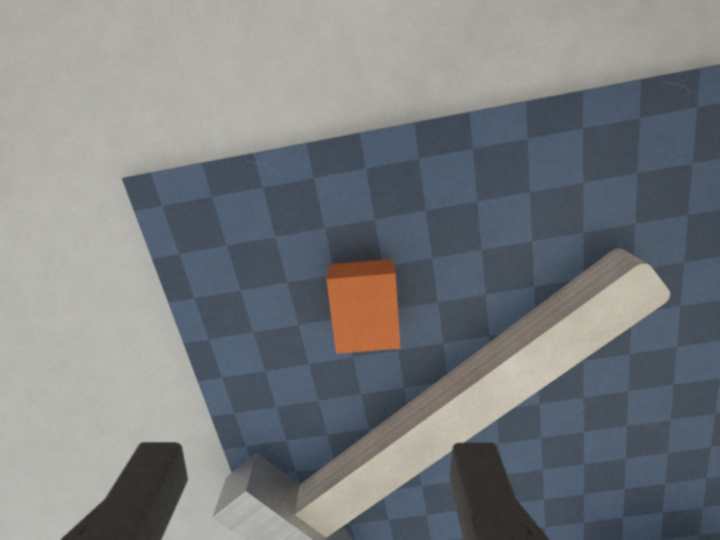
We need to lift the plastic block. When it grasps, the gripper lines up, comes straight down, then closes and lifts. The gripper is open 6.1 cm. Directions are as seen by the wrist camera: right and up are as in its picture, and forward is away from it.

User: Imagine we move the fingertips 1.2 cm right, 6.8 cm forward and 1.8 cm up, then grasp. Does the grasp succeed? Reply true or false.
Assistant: false

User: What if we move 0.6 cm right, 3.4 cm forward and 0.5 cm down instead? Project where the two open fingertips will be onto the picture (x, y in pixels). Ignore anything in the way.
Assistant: (247, 430) and (446, 430)

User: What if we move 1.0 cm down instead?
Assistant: (186, 503) and (450, 503)

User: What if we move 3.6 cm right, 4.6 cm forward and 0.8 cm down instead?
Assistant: (347, 427) and (531, 428)

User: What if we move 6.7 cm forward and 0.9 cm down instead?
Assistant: (254, 409) and (415, 409)

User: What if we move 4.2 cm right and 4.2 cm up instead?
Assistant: (369, 281) and (634, 281)

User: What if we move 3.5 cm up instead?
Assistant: (186, 311) and (450, 311)

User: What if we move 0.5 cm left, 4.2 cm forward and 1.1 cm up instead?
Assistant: (219, 372) and (407, 372)
